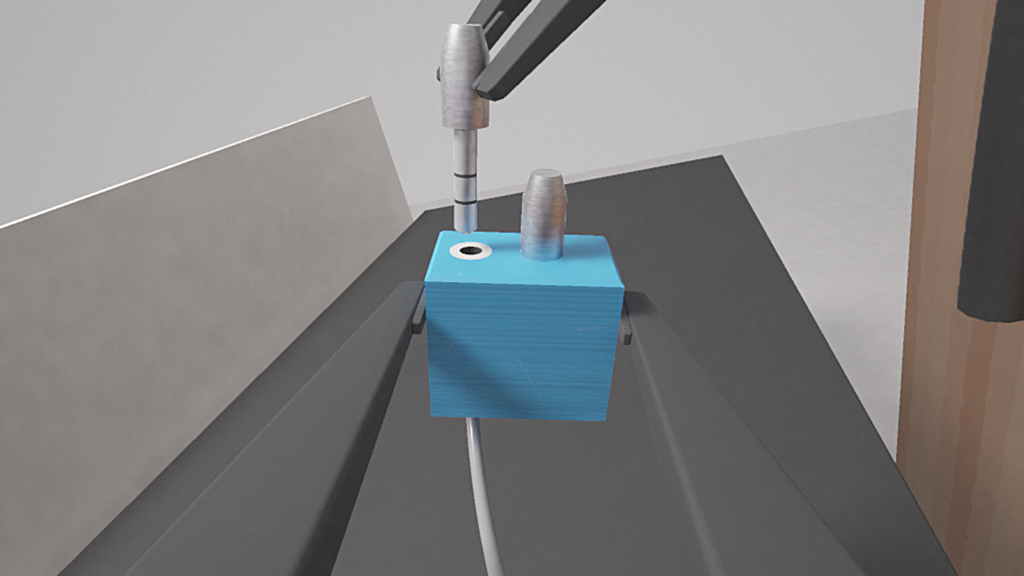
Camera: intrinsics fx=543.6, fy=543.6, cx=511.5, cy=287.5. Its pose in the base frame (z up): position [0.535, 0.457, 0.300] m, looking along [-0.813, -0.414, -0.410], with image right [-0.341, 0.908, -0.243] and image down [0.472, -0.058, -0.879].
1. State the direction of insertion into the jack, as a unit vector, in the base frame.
[0.05, -0.27, -0.96]

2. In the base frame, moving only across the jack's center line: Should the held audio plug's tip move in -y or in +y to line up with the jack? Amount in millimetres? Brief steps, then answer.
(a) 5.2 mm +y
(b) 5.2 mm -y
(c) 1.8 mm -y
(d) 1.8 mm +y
Move right ≈ 1.5 mm, along [-0.41, 0.87, -0.27]
Move away from the camera ≈ -1.3 mm, along [-0.91, -0.40, 0.07]
y: 1.5 × 0.87 + -1.3 × -0.4 = 1.8 mm
Answer: d

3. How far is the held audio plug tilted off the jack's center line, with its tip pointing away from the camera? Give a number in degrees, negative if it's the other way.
0

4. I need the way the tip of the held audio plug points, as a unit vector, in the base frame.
[0.05, -0.28, -0.96]

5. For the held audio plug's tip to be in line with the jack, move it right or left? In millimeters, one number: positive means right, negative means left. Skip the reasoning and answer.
1.5

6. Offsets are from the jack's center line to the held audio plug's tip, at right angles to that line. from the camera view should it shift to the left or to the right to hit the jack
to the right

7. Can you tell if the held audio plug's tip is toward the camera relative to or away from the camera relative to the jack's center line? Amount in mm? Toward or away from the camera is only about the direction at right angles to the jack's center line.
away, 1.3 mm
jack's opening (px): (470, 250)
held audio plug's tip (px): (465, 231)
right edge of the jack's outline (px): (482, 250)
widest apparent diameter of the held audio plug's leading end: 15 px
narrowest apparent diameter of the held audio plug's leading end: 6 px
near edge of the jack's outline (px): (471, 255)
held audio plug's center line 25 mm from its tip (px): (465, 143)

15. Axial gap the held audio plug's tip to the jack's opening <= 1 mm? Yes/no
no
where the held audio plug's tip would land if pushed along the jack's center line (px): (465, 248)
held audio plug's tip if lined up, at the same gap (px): (470, 232)
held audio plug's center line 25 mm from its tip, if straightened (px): (465, 143)
